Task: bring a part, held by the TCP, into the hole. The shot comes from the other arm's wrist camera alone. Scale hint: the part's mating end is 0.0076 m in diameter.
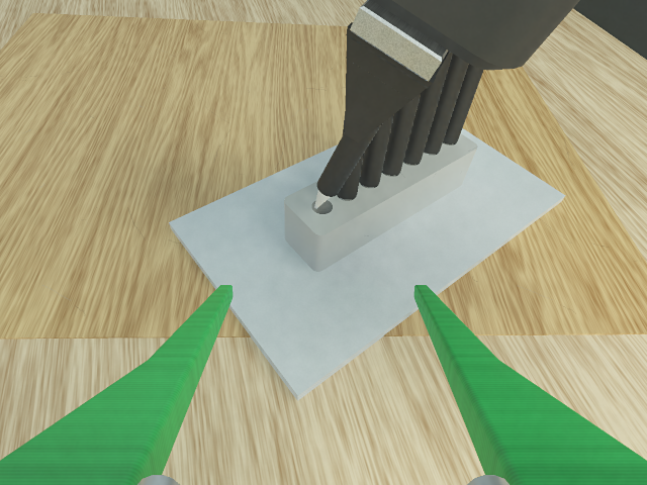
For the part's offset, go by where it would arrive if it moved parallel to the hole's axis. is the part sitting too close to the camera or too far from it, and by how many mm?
too close to the camera, 1.2 mm
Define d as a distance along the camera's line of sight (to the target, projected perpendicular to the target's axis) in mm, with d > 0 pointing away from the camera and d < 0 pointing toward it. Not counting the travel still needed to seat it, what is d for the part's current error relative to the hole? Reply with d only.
-1.2
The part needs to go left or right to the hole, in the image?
Right
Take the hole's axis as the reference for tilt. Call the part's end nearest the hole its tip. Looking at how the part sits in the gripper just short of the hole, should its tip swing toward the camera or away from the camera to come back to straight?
Its tip should swing 8° toward the camera.
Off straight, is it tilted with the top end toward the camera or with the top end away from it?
Top toward
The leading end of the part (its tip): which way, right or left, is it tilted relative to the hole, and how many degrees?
Left, 17°
